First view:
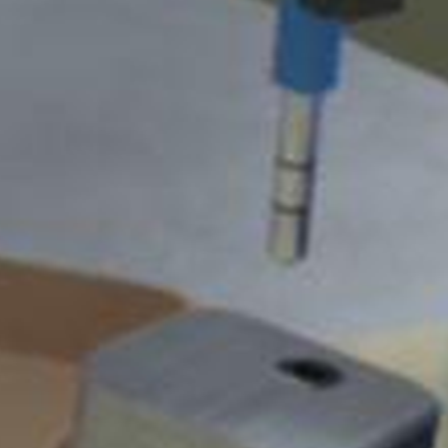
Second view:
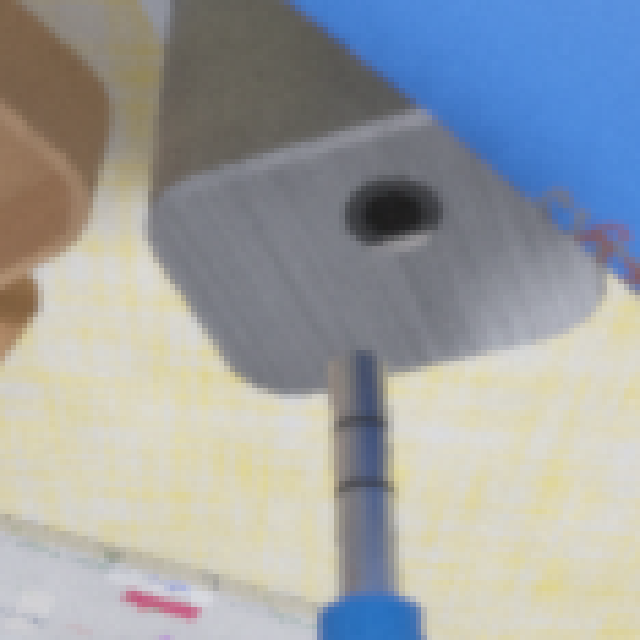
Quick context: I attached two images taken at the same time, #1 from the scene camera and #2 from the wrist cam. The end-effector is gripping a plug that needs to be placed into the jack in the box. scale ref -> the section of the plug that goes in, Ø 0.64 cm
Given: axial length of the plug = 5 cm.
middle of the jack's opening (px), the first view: (309, 372)
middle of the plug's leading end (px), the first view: (286, 257)
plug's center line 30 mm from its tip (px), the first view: (304, 81)
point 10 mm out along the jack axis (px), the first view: (319, 315)
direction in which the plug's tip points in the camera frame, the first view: [-0.09, 0.90, 0.43]
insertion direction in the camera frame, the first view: [-0.14, 0.92, 0.37]
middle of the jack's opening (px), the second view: (393, 214)
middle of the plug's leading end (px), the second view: (357, 361)
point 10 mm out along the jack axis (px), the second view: (398, 275)
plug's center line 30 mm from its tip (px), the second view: (370, 615)
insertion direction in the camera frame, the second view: [0.01, -0.85, 0.52]
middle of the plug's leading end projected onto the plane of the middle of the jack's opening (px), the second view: (350, 242)
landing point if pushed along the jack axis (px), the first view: (269, 364)
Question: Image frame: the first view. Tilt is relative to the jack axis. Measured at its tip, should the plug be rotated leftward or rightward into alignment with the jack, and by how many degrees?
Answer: Leftward, 3°
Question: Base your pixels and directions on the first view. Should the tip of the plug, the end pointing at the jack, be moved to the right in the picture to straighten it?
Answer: No
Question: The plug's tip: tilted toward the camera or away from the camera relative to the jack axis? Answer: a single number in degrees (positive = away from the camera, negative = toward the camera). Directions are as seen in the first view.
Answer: 4
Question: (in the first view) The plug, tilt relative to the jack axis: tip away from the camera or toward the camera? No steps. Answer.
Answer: away
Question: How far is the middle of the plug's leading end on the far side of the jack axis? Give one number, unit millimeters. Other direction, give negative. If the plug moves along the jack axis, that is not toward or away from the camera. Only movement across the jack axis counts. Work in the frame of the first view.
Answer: 0.7
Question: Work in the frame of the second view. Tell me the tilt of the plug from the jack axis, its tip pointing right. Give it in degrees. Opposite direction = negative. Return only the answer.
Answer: 0
